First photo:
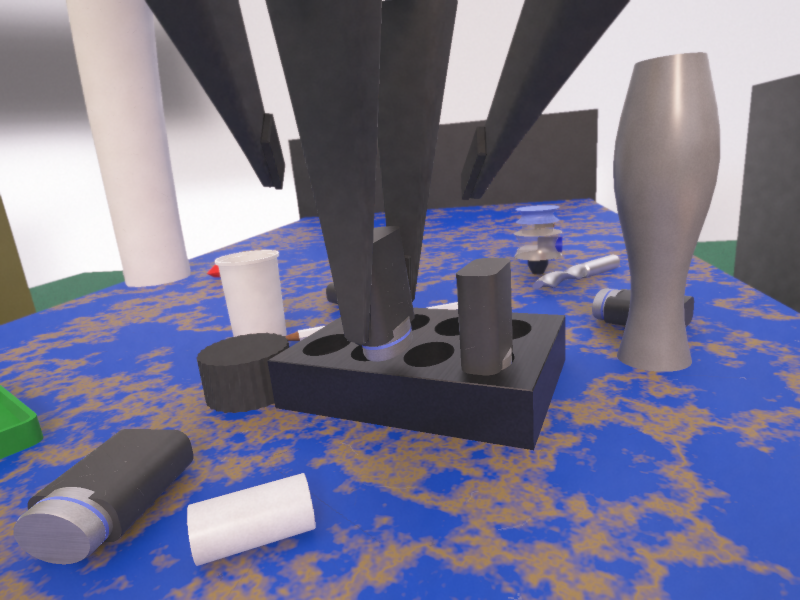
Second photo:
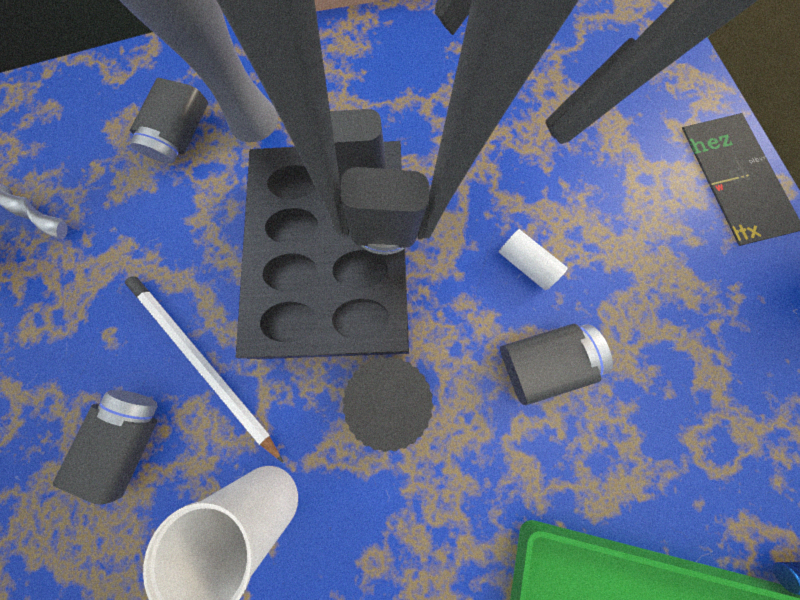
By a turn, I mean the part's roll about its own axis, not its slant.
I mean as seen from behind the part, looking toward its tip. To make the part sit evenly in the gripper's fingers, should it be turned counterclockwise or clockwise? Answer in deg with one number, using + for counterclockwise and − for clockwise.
0

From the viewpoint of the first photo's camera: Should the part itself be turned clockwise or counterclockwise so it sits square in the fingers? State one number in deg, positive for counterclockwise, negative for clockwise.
0

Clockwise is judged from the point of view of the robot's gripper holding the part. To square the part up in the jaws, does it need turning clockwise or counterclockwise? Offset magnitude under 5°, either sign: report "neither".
neither
